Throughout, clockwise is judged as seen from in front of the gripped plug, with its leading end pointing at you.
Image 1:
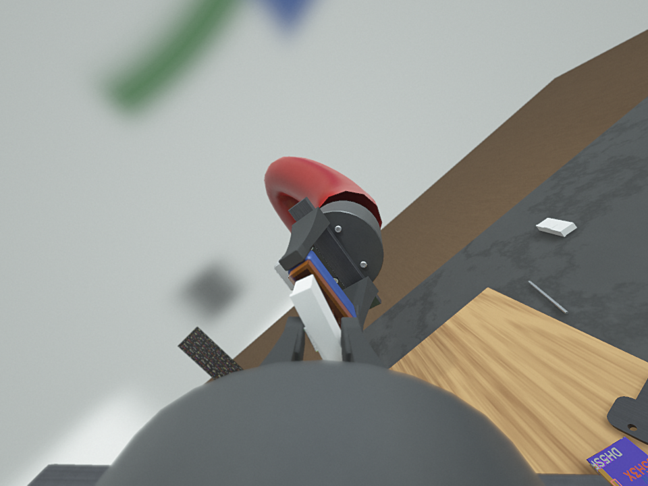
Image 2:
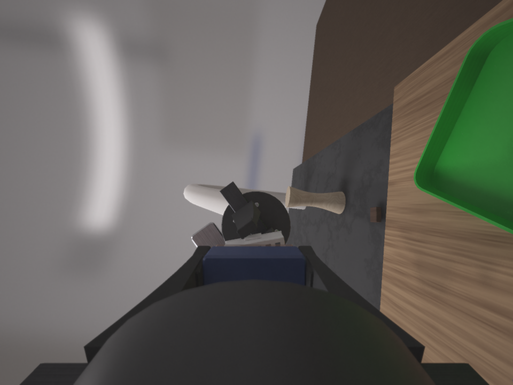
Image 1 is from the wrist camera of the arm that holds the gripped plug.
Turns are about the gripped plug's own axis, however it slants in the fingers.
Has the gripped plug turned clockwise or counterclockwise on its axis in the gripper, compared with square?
clockwise

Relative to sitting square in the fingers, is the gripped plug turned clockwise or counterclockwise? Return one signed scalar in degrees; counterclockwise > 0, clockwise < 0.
-26

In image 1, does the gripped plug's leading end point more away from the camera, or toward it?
away
